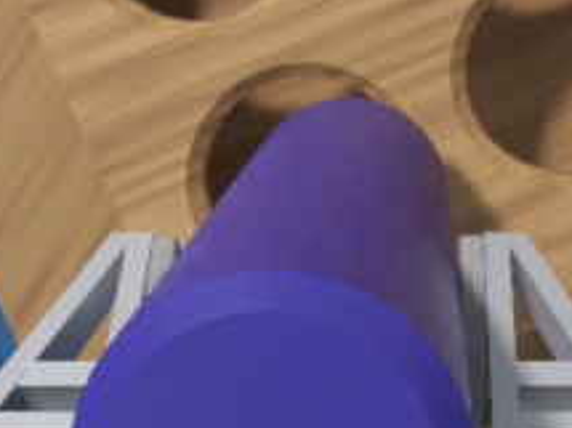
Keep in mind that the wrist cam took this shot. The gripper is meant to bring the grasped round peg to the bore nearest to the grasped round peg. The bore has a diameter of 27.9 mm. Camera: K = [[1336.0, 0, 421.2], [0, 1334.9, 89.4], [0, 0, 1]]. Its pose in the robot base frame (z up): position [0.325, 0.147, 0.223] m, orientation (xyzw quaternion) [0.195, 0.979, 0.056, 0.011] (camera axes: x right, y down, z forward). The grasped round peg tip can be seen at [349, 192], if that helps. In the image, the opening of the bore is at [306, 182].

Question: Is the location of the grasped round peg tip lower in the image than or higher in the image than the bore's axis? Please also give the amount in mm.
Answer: higher, 0.4 mm

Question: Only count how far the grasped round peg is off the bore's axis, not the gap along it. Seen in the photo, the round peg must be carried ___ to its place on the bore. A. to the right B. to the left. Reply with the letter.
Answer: B

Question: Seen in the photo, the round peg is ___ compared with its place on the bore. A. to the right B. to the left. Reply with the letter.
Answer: A

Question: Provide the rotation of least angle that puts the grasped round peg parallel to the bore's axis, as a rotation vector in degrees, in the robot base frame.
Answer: [0, 0, 0]

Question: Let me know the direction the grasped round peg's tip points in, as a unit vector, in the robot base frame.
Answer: [0.00, 0.00, -1.00]

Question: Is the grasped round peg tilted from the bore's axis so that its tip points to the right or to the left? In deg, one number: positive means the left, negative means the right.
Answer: 0

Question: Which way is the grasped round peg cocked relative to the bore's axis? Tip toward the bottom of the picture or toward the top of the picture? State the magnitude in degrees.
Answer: 0 deg

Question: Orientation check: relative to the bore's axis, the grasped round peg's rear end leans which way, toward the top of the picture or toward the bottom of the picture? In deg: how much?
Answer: 0 deg

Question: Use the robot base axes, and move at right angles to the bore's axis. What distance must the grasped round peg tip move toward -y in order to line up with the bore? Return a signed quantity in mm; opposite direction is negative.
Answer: 2.0

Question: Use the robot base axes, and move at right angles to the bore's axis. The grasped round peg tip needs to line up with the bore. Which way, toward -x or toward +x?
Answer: +x

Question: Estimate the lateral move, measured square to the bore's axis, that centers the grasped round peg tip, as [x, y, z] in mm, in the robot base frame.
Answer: [5.9, -2.0, 0.0]
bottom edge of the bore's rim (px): [307, 284]
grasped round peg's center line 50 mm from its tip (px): [319, 300]
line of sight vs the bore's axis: 12 deg
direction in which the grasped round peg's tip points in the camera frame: [0.00, -0.11, 0.99]

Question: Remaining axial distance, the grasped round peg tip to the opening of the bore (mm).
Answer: Hard to tell when looking along the axis: probably 5 to 24 mm. A side view would settle it.
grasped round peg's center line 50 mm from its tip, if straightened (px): [319, 300]
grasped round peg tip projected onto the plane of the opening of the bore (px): [353, 179]
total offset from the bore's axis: 6.3 mm
